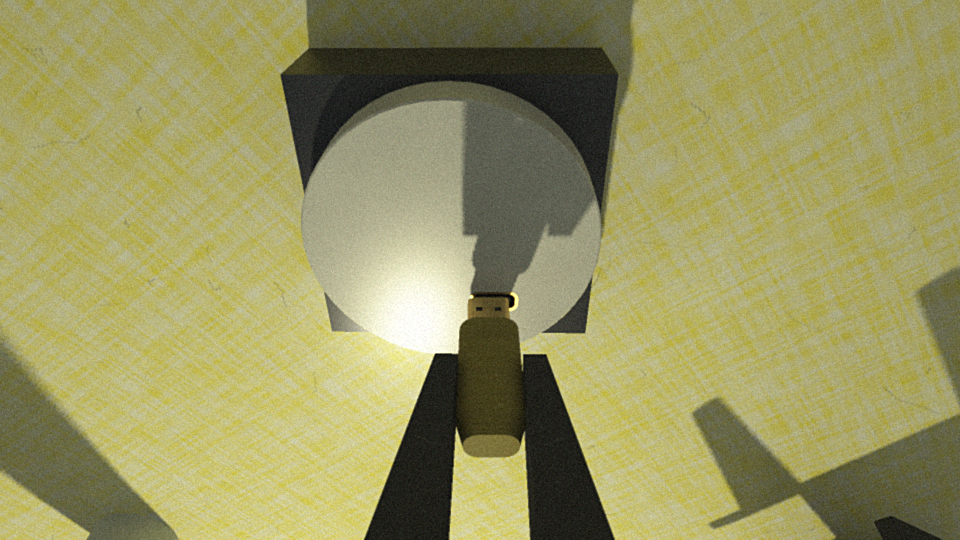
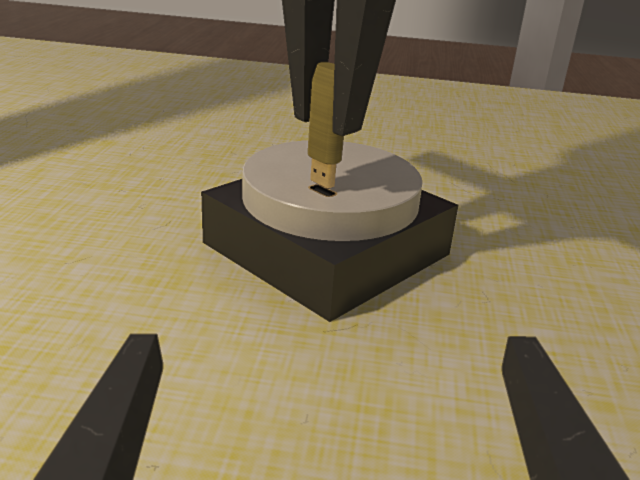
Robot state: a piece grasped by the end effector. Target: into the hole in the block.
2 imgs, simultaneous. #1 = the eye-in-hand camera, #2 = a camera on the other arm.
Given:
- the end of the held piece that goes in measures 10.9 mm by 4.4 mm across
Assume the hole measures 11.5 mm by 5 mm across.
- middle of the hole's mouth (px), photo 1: (493, 301)
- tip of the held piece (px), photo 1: (488, 303)
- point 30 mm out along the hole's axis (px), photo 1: (494, 381)
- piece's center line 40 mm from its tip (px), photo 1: (490, 421)
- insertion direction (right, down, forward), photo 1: [0.02, -0.57, 0.82]
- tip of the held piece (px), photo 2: (322, 183)
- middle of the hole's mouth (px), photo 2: (322, 190)
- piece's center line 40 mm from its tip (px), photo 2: (330, 83)
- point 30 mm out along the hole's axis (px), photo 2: (327, 117)
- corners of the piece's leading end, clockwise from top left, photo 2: (308, 179), (316, 177), (336, 186), (328, 189)
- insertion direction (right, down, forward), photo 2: [-0.06, 0.87, 0.48]
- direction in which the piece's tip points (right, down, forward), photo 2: [-0.07, 0.86, 0.50]
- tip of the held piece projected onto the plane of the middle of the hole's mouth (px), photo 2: (321, 188)
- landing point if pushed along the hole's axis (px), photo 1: (488, 297)
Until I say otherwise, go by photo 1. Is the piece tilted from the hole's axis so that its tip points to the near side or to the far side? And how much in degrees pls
0 deg
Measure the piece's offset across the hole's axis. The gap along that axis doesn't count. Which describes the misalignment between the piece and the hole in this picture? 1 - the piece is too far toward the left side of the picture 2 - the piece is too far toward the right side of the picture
1
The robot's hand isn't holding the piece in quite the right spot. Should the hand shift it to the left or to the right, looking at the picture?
It should shift it to the right.
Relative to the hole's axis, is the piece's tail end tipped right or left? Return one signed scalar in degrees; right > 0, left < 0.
1
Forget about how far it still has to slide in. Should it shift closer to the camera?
No
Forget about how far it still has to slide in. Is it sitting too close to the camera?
Yes
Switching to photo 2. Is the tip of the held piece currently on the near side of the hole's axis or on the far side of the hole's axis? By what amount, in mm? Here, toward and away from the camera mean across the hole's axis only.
far side, 1.9 mm
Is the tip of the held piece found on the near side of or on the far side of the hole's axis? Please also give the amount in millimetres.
far side, 1.9 mm
